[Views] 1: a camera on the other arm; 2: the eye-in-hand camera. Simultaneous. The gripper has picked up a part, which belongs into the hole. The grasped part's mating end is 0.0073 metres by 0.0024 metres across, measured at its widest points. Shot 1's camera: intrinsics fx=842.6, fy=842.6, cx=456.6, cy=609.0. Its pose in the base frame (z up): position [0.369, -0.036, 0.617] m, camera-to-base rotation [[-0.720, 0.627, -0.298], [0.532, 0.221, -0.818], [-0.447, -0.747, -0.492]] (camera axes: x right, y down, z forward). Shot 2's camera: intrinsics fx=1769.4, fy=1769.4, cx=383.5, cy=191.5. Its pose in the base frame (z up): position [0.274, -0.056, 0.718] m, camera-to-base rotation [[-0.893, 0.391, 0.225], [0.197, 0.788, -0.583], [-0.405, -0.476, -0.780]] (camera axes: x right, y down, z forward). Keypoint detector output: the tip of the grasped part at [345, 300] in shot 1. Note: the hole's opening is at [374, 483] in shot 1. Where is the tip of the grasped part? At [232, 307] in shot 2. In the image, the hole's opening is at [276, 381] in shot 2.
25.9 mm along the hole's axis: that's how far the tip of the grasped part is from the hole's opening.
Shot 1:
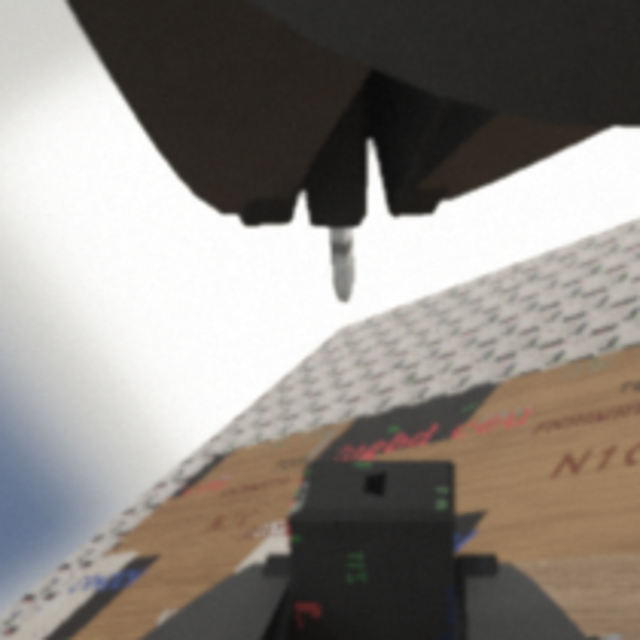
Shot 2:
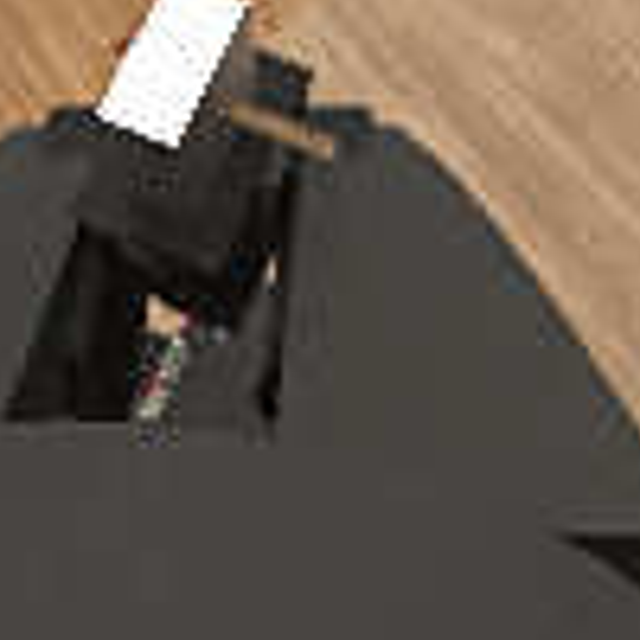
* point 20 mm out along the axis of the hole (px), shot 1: [366, 344]
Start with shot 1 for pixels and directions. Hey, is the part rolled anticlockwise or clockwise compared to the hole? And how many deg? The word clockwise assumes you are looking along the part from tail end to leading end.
1.3 degrees clockwise
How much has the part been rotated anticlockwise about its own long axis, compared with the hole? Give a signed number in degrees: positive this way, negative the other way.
-1.3
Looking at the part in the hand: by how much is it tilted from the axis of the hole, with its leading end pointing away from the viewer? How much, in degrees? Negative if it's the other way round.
0.1
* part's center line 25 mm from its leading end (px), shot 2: [209, 207]
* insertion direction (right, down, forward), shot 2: [-0.01, 0.35, 0.94]
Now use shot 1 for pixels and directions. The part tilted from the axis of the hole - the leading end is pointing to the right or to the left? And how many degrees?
0.2 degrees left
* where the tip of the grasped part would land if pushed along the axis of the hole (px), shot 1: [358, 487]
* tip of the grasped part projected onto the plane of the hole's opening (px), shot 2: [251, 383]
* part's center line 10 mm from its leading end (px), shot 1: [339, 213]
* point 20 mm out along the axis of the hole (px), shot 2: [265, 324]
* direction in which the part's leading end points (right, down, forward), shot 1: [0.00, 0.83, 0.56]
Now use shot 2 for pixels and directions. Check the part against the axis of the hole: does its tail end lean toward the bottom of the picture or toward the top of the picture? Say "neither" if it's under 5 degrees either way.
neither
